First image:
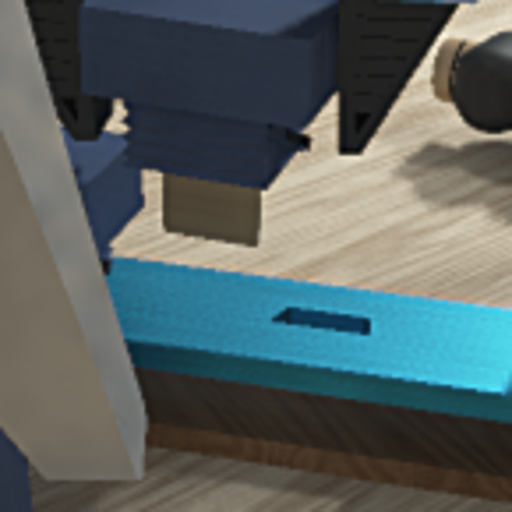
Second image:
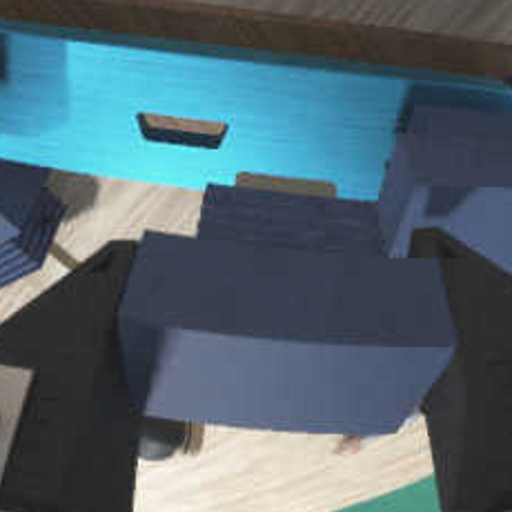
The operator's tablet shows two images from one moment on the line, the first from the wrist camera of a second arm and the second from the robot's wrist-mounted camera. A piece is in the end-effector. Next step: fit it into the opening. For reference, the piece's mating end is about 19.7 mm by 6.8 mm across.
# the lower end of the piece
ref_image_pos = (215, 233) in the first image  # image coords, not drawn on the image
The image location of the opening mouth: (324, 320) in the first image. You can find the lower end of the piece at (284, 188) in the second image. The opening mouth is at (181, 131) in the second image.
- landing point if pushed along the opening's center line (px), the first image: (217, 305)
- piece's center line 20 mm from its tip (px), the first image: (216, 135)
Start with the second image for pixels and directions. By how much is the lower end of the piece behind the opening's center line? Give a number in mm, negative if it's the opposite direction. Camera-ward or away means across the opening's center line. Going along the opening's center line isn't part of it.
0
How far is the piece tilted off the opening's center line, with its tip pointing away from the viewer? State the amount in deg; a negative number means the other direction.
0
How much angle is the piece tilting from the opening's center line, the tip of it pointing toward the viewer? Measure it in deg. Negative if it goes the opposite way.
0
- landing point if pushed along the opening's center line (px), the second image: (282, 143)
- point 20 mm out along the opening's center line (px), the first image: (325, 226)
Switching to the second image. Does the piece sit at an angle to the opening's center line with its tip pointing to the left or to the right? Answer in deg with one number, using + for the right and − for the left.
3
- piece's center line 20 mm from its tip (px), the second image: (282, 264)
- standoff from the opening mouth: 16 mm
